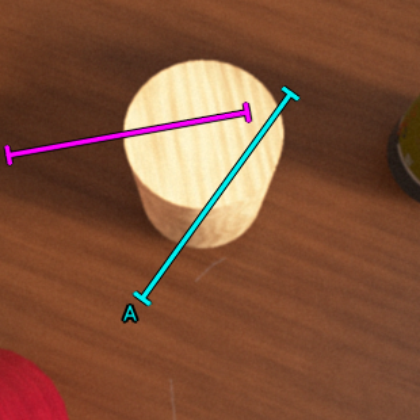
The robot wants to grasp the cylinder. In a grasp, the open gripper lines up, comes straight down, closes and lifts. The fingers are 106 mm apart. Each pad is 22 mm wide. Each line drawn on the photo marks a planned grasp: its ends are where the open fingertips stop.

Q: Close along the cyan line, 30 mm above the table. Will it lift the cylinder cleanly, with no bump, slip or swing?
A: Yes.
